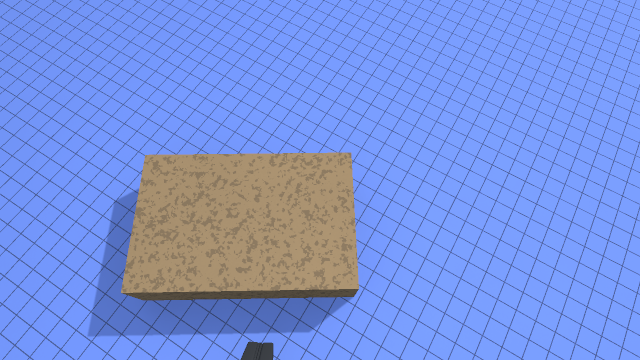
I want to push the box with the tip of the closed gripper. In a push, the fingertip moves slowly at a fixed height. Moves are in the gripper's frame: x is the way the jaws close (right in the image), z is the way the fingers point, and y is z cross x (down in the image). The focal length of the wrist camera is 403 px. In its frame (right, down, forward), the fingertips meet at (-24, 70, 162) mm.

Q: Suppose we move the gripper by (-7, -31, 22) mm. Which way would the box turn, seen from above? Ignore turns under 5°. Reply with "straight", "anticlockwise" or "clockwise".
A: straight

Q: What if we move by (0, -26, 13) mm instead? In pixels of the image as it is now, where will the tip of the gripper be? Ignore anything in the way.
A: (265, 281)
